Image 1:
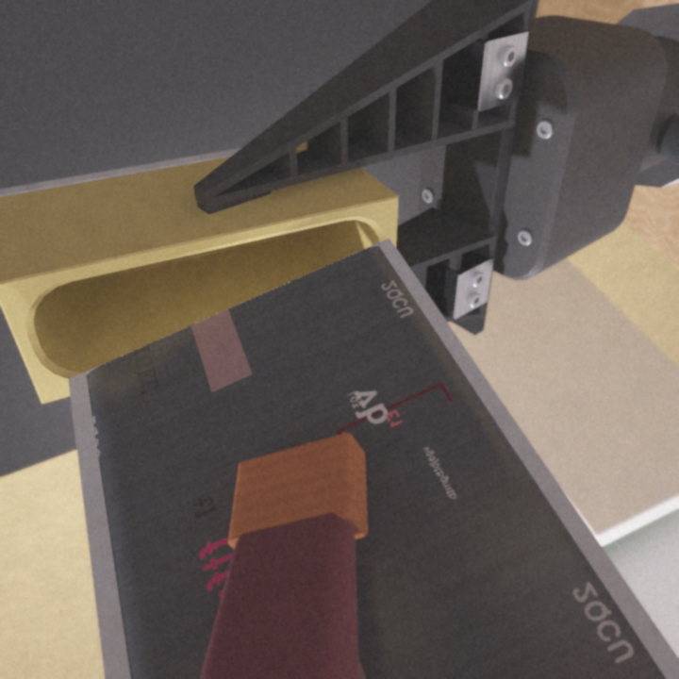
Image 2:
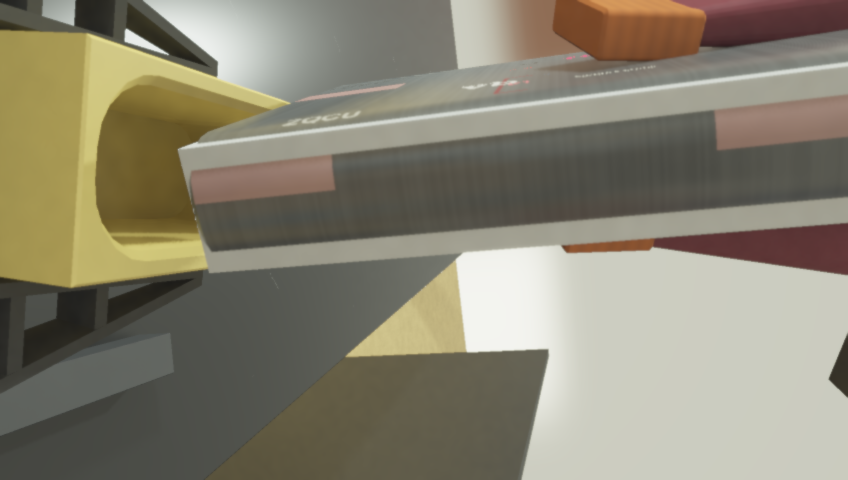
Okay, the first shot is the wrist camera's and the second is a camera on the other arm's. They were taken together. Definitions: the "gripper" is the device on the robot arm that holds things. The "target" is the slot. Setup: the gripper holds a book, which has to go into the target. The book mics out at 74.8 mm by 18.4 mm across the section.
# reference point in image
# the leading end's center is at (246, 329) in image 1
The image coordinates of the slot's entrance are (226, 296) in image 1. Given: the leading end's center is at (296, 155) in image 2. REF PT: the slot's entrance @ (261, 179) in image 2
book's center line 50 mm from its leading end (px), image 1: (324, 529)
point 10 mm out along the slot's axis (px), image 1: (240, 320)
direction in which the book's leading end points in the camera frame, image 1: [-0.36, -0.70, 0.62]
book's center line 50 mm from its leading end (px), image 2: (585, 122)
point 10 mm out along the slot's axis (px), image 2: (311, 184)
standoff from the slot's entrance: 7 mm
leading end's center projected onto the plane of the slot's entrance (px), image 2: (258, 152)
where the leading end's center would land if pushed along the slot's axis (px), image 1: (236, 312)
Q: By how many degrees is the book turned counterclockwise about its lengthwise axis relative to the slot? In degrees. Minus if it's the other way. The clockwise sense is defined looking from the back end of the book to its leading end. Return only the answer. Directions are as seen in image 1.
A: 16
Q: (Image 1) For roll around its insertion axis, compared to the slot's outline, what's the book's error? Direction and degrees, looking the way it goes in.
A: Counterclockwise 16°
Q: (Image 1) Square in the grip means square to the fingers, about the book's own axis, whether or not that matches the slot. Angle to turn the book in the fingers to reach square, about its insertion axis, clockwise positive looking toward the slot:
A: -9°
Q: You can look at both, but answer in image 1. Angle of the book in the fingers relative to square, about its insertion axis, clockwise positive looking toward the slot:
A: +9°
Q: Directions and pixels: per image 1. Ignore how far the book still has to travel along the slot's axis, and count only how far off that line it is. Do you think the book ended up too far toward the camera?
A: No
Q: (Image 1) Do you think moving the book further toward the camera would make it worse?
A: No
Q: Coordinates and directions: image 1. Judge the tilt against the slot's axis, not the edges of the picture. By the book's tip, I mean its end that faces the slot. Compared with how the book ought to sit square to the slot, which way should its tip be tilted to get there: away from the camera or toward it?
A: Away from the camera
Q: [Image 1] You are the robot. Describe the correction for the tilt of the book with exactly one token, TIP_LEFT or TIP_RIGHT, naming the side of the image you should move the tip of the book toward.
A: TIP_LEFT
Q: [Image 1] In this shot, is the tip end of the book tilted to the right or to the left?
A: It's tilted to the right.
